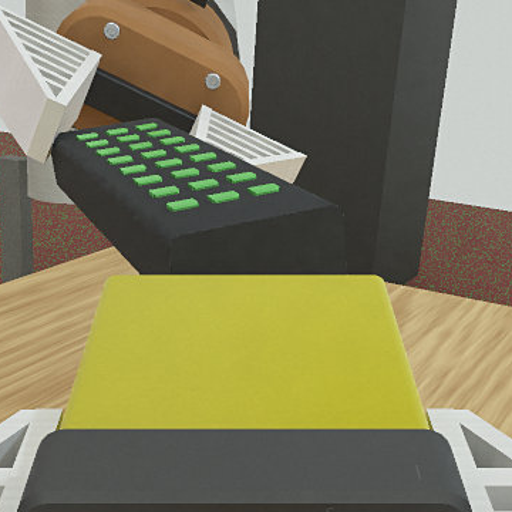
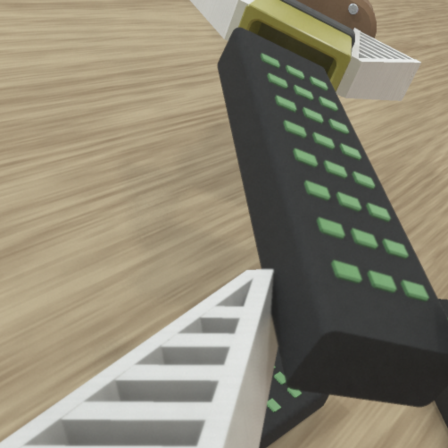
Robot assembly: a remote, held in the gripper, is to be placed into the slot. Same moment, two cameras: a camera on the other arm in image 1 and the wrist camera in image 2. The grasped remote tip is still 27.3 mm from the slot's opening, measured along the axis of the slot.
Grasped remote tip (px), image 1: (261, 262)
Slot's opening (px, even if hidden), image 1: (244, 346)
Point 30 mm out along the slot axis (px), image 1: (244, 265)
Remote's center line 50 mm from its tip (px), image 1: (177, 202)
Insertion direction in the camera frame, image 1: [0.00, 0.52, -0.85]
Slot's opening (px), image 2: (288, 61)
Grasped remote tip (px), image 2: (272, 69)
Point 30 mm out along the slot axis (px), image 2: (278, 79)
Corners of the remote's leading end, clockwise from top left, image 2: (235, 24), (327, 69), (304, 108), (214, 68)
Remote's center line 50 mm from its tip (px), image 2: (305, 159)
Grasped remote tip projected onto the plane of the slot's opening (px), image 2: (282, 53)
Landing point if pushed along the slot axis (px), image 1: (263, 337)
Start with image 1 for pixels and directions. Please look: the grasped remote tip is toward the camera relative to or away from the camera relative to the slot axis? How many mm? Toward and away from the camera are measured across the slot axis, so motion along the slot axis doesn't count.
Toward, 1 mm
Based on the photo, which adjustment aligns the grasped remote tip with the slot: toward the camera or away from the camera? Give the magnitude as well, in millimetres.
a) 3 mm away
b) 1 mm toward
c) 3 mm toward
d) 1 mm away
d
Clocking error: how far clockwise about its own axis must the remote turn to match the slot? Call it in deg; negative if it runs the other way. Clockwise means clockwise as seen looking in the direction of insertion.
-4.9
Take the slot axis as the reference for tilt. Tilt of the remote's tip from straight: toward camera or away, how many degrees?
Toward, 6.6°
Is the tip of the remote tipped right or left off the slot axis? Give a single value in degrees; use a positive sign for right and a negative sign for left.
+20.1
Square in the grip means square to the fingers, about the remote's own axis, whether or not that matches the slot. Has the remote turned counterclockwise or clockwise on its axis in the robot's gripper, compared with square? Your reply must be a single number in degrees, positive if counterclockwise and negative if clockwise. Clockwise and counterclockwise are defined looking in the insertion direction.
-32.9
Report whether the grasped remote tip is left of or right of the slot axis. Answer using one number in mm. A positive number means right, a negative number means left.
+3
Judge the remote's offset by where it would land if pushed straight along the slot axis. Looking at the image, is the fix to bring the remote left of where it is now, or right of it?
The fix is to bring it left.
